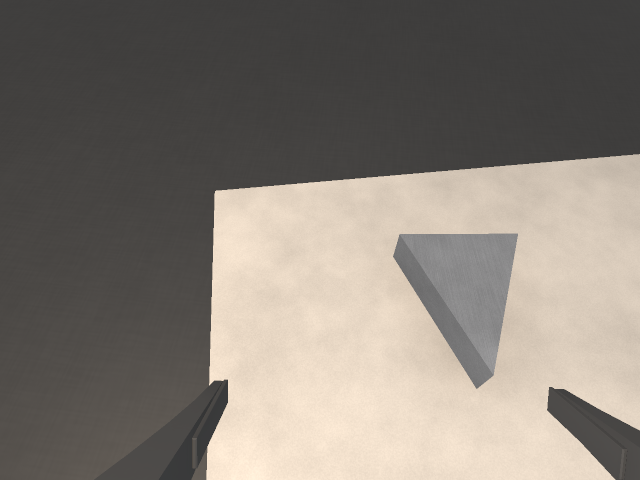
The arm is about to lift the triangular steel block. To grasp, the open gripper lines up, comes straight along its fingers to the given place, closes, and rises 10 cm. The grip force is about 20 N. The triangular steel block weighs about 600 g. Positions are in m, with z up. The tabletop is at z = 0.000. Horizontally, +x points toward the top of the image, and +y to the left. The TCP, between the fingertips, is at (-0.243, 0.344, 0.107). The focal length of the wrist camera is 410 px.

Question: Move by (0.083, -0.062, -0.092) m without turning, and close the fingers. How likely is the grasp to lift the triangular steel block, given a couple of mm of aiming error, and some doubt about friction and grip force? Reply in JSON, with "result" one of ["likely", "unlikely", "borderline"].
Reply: {"result": "borderline"}

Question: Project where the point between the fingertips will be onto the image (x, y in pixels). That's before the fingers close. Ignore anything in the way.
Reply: (457, 285)

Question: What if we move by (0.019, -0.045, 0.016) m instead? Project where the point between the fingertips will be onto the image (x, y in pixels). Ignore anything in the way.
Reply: (551, 307)

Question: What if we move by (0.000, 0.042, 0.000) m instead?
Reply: (236, 394)

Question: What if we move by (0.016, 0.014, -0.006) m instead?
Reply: (336, 345)
